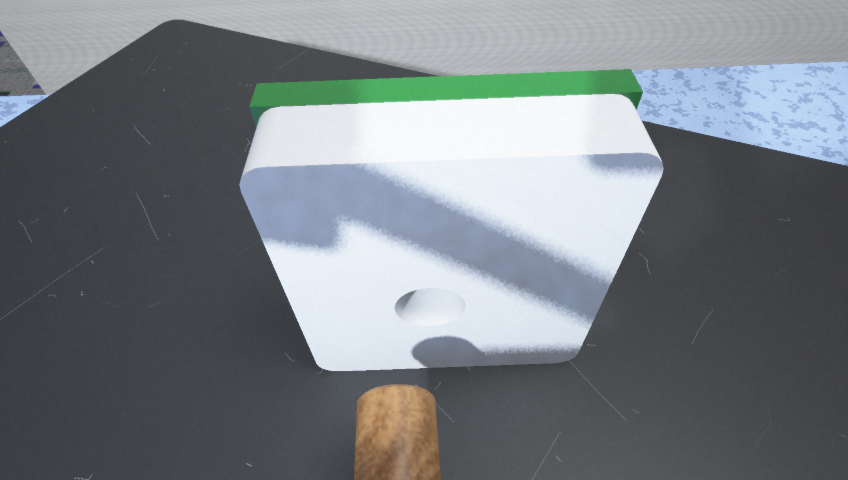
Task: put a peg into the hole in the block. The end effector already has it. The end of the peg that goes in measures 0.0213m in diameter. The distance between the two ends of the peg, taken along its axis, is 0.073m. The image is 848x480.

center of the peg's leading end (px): (396, 398)
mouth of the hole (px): (430, 307)
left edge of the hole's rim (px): (394, 308)
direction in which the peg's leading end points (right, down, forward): [-0.05, -0.77, 0.64]
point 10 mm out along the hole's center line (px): (431, 337)
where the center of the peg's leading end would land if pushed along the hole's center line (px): (397, 314)
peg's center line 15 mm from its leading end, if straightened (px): (395, 456)

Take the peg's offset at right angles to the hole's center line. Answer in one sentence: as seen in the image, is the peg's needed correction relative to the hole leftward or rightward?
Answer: Its needed correction is rightward.

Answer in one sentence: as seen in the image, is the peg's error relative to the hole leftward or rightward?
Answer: Its error is leftward.

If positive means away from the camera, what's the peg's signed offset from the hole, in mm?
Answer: +3.4 mm

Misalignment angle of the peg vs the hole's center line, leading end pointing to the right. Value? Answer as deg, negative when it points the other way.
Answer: -1
